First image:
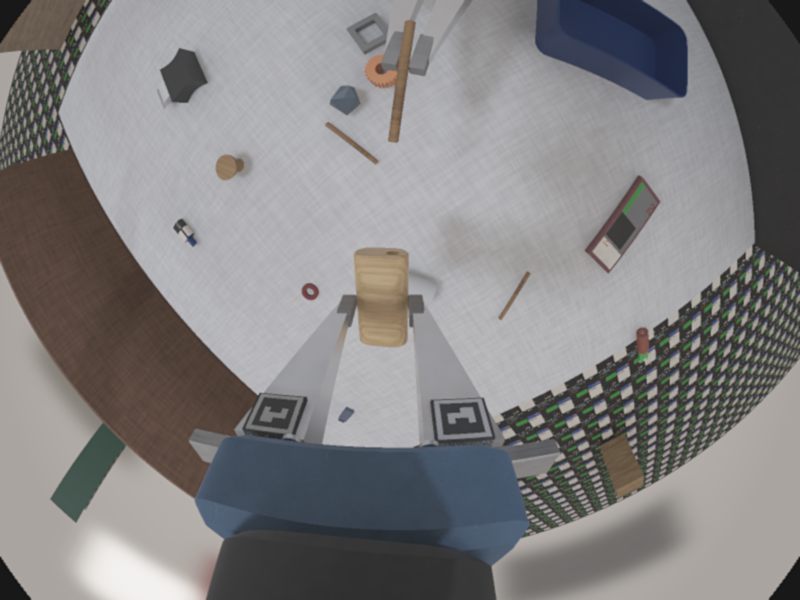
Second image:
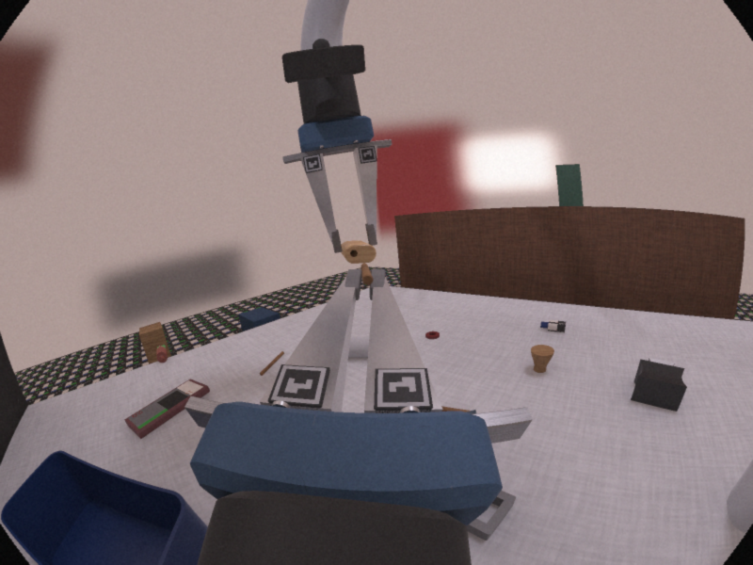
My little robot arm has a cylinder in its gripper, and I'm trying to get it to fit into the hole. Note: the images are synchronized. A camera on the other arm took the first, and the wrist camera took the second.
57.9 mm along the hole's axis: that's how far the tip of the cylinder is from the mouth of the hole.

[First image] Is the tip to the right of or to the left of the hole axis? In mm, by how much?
1 mm right
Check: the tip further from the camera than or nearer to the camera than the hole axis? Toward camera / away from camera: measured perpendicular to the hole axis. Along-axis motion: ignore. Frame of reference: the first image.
Further
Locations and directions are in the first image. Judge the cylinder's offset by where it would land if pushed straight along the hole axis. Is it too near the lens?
No
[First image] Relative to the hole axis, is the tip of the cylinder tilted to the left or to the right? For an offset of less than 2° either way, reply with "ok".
Left
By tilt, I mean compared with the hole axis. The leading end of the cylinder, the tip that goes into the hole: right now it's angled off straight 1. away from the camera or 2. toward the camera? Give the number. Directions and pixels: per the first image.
1
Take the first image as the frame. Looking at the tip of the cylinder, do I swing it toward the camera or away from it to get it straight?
Toward
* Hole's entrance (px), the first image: (392, 253)
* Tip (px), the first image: (393, 142)
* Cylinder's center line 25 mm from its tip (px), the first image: (399, 94)
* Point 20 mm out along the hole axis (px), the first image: (392, 216)
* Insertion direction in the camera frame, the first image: [0.00, 0.89, 0.45]
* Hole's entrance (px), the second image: (353, 253)
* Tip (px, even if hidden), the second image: (364, 266)
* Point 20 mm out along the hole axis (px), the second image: (356, 256)
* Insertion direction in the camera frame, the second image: [-0.21, -0.21, 0.95]
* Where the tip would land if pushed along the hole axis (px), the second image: (354, 257)
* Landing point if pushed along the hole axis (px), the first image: (393, 251)
